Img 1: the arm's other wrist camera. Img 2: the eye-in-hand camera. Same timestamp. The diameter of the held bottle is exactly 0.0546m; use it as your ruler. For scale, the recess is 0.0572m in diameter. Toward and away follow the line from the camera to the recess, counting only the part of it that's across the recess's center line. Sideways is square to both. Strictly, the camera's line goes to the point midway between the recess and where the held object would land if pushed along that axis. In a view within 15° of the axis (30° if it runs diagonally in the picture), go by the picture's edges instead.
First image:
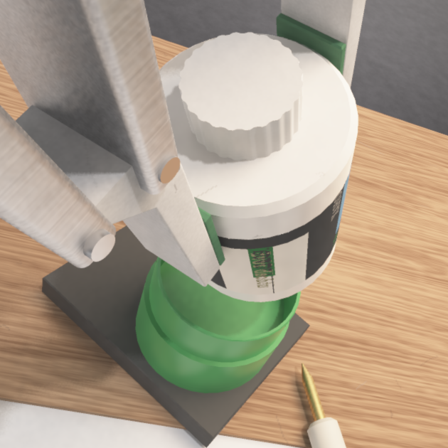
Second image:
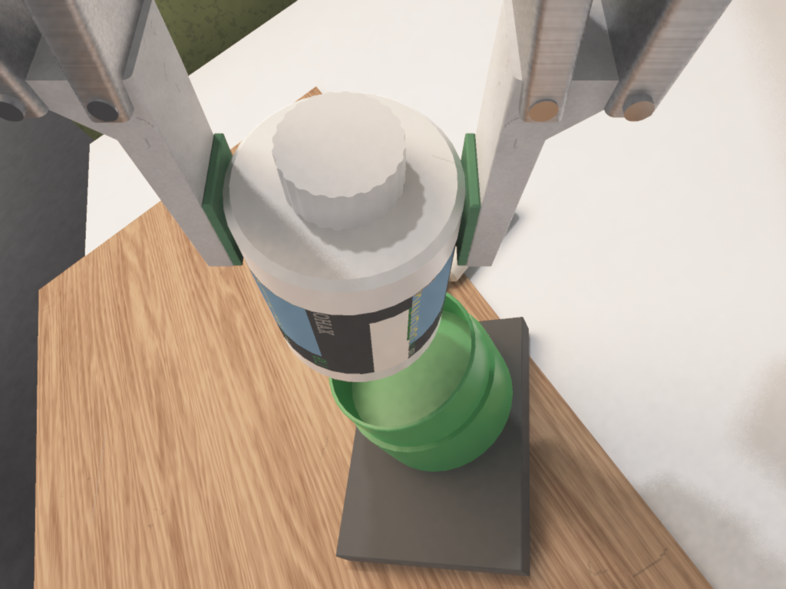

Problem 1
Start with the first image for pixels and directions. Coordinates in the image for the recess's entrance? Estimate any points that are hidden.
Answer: (232, 273)
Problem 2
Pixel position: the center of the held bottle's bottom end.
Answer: (261, 230)
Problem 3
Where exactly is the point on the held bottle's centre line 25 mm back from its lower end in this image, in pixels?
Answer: (257, 198)
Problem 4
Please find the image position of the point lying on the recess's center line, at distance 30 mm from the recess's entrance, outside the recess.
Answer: (253, 227)
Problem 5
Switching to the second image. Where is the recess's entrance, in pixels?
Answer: (398, 352)
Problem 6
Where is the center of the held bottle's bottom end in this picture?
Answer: (360, 304)
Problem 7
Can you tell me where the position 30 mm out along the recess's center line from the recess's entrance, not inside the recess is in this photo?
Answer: (361, 313)
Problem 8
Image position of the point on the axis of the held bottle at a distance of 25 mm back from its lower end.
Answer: (355, 270)
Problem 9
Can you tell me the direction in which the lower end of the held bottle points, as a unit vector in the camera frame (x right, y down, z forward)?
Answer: [0.00, 0.42, 0.91]
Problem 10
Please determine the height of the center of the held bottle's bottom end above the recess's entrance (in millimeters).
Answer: 31 mm
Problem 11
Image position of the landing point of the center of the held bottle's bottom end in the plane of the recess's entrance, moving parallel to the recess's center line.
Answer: (398, 345)
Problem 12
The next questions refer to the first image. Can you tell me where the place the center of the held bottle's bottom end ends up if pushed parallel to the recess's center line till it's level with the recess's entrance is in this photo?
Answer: (237, 277)
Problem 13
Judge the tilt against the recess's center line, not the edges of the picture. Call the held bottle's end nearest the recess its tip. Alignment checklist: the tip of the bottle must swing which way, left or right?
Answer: left
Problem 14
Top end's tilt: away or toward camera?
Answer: toward
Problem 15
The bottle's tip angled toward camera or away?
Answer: away
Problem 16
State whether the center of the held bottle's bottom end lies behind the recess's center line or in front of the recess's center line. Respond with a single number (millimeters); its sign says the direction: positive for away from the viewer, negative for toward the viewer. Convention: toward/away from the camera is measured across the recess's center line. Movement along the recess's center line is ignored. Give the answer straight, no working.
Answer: -1
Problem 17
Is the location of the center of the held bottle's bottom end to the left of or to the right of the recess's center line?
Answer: right
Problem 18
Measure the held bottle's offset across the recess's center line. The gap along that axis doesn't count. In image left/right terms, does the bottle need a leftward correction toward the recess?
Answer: Yes
